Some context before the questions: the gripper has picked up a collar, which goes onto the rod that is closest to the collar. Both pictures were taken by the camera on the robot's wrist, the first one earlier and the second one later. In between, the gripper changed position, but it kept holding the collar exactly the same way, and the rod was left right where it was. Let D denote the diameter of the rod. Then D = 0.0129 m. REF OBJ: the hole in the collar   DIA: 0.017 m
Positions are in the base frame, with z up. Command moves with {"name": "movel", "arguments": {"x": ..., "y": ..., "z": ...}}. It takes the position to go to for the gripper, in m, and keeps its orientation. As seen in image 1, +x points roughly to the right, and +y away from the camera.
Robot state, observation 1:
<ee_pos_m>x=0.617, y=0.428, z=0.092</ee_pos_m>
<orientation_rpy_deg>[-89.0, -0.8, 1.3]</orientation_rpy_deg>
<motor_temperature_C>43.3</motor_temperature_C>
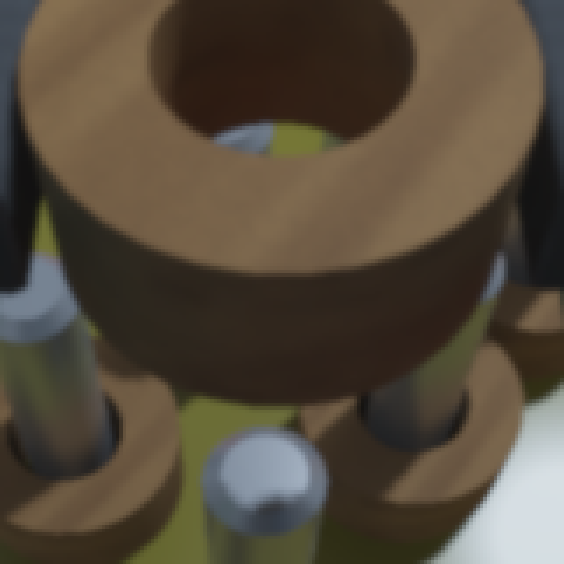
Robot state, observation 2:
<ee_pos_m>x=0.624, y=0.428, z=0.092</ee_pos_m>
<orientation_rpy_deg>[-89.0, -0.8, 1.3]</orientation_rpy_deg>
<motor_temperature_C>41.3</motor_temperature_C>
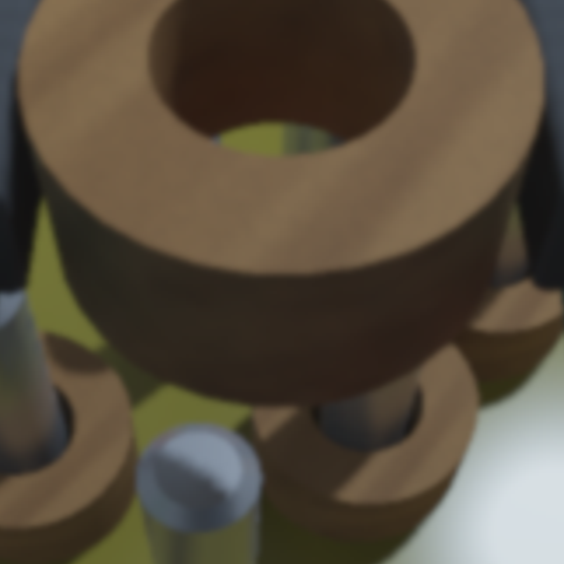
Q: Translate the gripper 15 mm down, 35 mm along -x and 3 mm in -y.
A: {"name": "movel", "arguments": {"x": 0.589, "y": 0.425, "z": 0.077}}

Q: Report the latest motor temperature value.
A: 41.3 C
